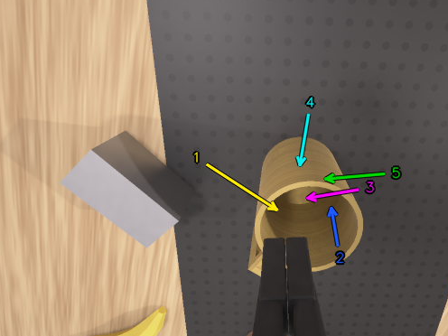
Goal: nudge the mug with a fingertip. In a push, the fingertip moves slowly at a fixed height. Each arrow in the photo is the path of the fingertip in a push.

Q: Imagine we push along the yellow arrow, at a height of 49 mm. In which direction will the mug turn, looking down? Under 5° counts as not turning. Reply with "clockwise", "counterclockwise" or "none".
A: counterclockwise
